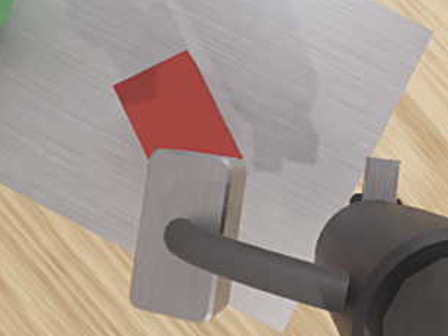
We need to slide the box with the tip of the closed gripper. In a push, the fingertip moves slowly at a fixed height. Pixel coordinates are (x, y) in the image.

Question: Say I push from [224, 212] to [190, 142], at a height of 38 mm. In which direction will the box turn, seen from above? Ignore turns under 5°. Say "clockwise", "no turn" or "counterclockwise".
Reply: no turn
